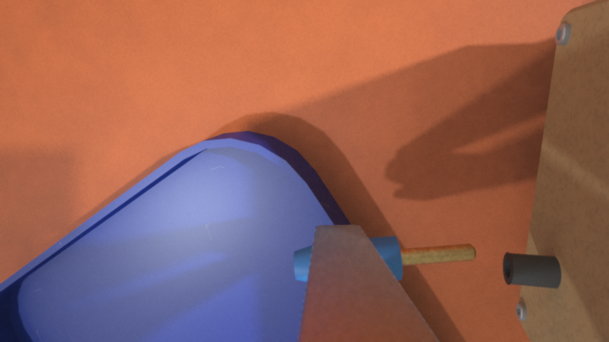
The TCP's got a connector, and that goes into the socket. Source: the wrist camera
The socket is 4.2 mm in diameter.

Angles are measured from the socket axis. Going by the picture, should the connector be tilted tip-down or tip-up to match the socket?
tip-down
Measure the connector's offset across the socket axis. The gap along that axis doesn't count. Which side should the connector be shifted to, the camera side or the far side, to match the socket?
The camera side, 1.5 mm.
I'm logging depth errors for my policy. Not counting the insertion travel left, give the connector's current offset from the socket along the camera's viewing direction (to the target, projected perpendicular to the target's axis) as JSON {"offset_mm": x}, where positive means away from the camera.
{"offset_mm": 1.5}
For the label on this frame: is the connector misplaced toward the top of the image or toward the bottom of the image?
Top
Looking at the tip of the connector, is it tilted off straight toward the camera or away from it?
Away
